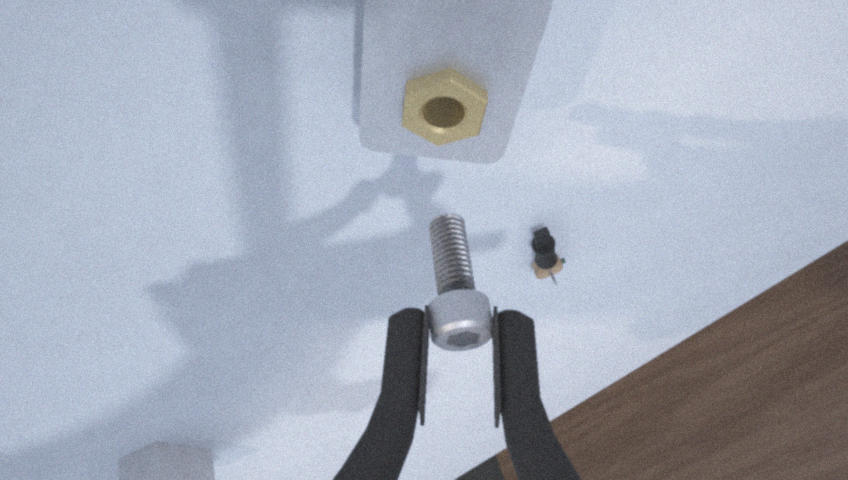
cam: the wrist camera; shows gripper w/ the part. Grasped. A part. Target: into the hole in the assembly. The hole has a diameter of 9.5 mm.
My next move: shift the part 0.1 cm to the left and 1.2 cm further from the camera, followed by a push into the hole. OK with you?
Not yet. That move goes the wrong way. Tilt the part's rear end 8 degrees to the left, pivoting on its tip. Move the part 0.1 cm to the left and 1.2 cm nearer to the camera. Then guide it straight in.
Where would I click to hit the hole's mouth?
(443, 115)
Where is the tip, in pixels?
(446, 223)
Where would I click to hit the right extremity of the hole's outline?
(464, 116)
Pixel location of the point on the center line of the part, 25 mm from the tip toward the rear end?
(461, 326)
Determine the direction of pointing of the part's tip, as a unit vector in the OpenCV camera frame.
[-0.10, -0.82, 0.56]
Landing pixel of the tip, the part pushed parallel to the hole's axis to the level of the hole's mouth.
(448, 151)
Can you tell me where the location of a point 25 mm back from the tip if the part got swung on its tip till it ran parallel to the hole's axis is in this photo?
(443, 326)
